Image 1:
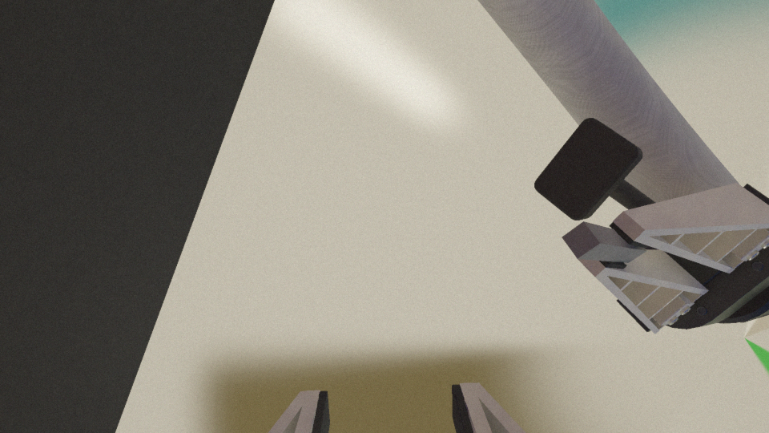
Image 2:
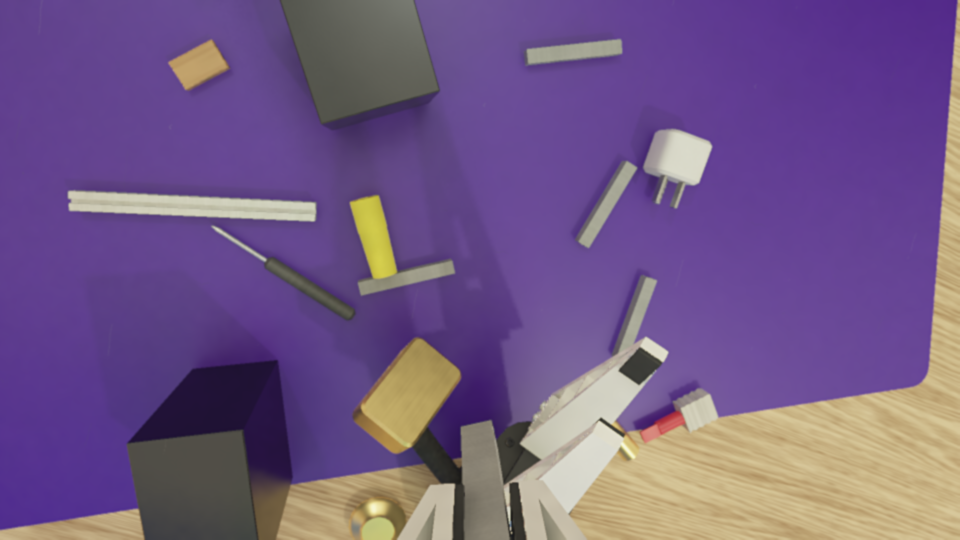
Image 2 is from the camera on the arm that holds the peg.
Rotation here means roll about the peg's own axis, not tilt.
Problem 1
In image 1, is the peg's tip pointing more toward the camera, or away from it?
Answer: toward
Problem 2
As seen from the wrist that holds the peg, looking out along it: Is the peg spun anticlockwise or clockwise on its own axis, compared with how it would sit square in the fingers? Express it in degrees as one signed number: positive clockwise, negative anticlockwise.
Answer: -9.4
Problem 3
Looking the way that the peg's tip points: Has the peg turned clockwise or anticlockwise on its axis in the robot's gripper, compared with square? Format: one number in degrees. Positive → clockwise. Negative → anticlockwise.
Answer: -9.4
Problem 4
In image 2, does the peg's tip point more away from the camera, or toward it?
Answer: away
